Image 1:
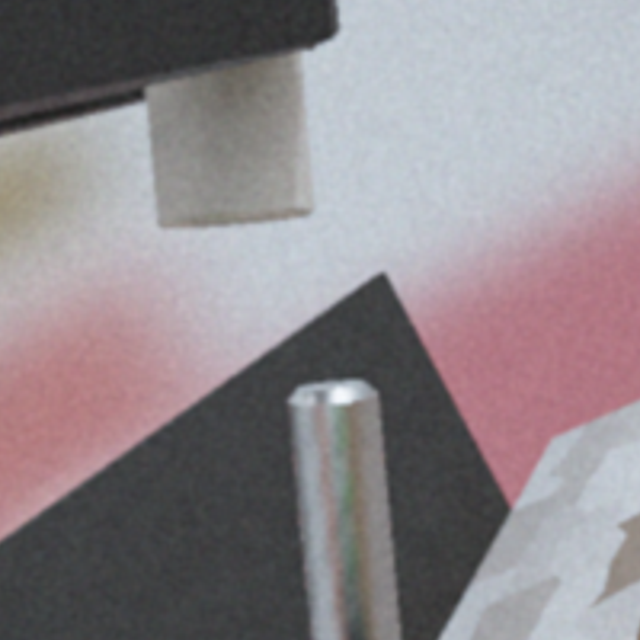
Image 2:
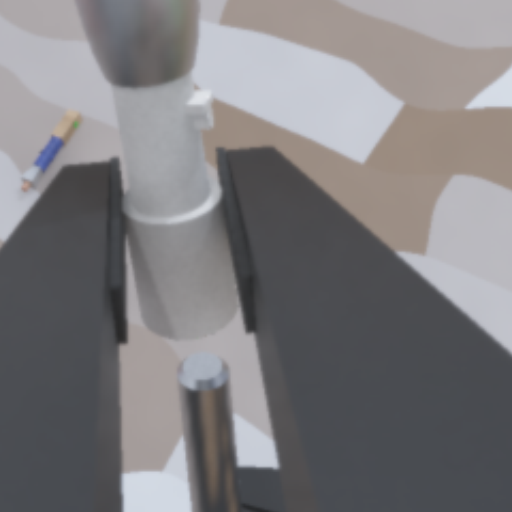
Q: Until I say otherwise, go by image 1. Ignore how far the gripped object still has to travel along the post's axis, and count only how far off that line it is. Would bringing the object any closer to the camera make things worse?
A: Yes

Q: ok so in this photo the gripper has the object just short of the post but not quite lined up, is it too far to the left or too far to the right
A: too far to the left

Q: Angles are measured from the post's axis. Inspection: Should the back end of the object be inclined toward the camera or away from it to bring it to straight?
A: The back end should be inclined 3.7° toward the camera.

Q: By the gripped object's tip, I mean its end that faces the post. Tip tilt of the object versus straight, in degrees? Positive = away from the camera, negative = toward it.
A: -3.7°
